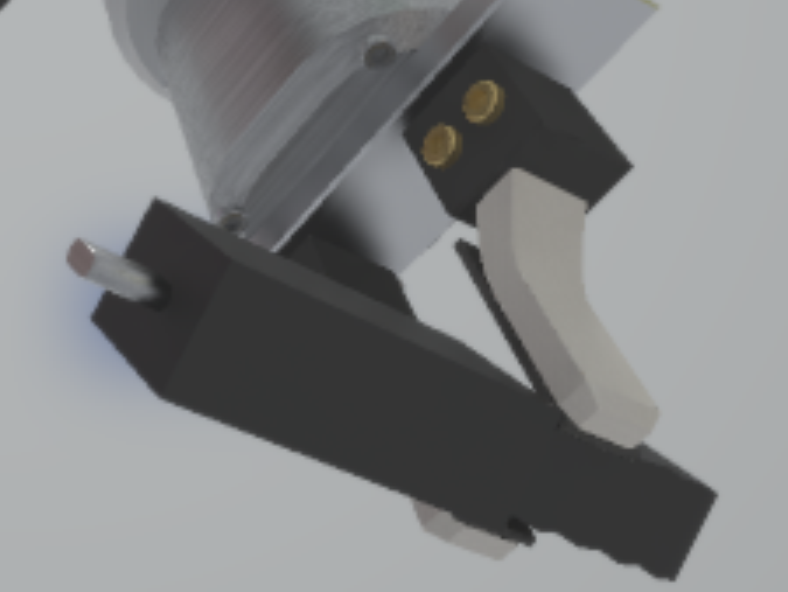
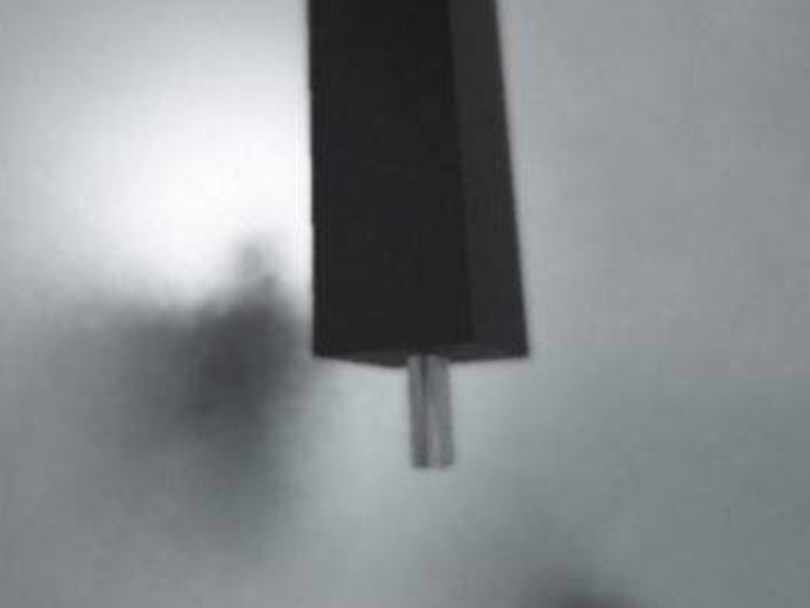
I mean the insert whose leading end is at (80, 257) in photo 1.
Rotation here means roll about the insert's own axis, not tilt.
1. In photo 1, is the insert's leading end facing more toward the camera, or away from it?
toward
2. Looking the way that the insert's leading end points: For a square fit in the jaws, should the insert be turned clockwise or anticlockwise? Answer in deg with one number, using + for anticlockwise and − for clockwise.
24
